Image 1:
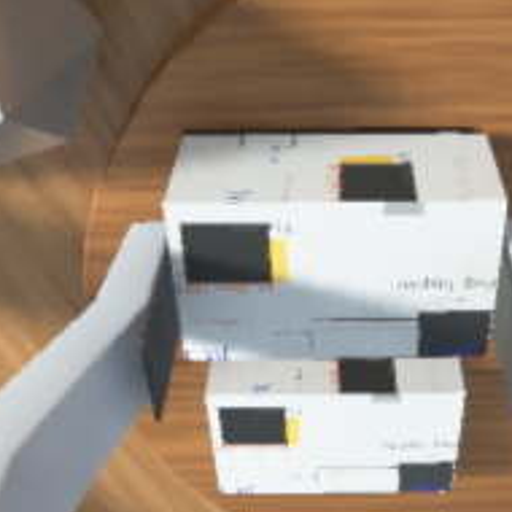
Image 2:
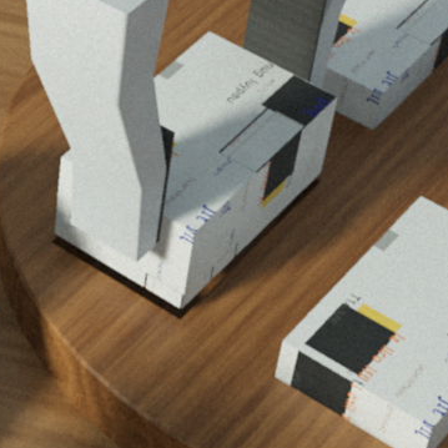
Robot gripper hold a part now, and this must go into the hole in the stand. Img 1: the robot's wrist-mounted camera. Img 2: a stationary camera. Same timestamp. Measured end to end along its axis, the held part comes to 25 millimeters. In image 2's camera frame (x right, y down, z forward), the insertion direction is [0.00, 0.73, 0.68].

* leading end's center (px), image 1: (335, 212)
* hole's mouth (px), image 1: (333, 206)
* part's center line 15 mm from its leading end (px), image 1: (335, 255)
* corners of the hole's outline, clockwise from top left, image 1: (181, 129), (484, 127), (469, 275), (198, 277)
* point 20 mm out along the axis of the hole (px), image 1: (333, 263)
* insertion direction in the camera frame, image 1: [-0.01, -0.54, 0.84]
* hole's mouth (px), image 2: (188, 211)
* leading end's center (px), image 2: (189, 202)
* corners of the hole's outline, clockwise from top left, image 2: (51, 242), (195, 113), (321, 181), (180, 319)
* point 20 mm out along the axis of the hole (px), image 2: (198, 150)
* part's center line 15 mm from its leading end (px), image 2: (197, 156)
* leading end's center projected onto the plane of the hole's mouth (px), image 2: (188, 209)
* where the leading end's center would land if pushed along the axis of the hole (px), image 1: (335, 205)
